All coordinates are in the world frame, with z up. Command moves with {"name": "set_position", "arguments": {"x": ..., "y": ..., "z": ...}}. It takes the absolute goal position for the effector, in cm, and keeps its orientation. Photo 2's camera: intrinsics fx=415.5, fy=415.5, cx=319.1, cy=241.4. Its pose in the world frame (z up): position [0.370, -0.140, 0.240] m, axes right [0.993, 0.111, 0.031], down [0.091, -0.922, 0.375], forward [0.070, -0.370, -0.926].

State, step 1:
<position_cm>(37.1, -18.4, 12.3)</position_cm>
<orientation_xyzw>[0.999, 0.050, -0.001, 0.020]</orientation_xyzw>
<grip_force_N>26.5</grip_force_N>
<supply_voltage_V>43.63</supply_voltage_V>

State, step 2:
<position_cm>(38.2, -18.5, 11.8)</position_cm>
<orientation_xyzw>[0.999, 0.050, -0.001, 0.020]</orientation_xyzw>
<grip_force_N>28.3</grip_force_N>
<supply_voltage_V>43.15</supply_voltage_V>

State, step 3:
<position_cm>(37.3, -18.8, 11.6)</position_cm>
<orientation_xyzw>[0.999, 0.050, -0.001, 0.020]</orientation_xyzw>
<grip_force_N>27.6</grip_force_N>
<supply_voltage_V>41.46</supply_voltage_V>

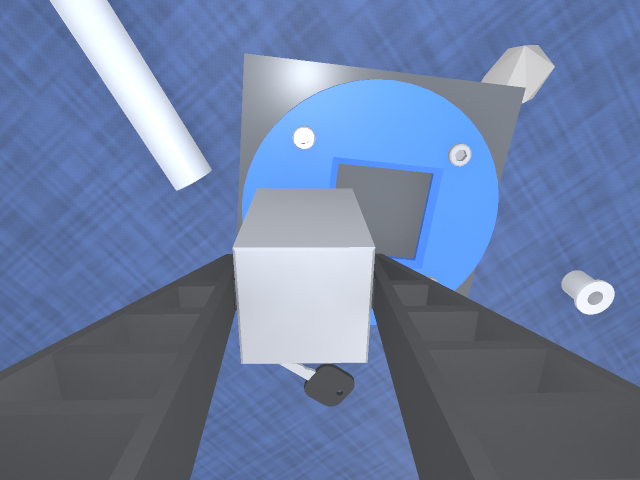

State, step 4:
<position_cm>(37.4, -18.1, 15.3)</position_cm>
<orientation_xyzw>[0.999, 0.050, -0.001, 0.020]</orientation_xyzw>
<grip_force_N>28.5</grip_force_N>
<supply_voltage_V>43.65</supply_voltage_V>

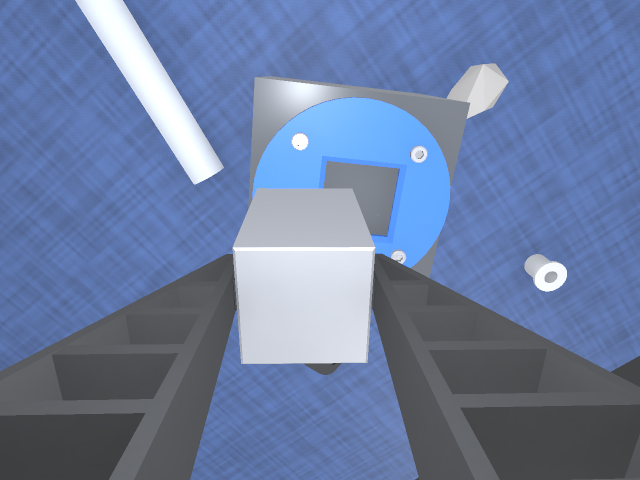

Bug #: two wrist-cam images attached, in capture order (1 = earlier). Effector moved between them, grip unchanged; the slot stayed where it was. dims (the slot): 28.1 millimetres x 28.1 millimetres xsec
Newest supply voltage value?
43.65 V
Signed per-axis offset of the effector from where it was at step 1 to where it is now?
(0.3, 0.3, 3.0)
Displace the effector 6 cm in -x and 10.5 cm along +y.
{"name": "set_position", "arguments": {"x": 31.4, "y": -7.6, "z": 15.3}}
